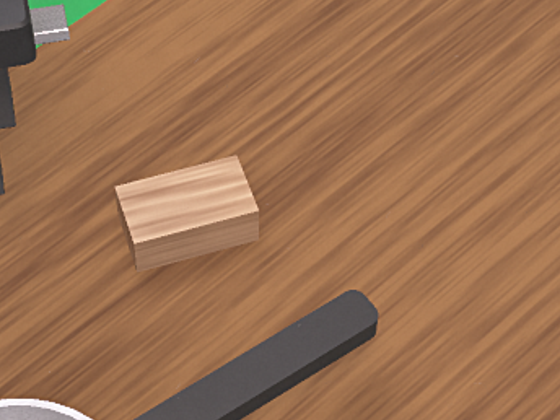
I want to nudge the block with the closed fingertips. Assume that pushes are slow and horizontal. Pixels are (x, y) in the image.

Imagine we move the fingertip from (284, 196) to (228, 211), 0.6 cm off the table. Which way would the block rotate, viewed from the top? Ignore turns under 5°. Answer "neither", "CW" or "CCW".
neither
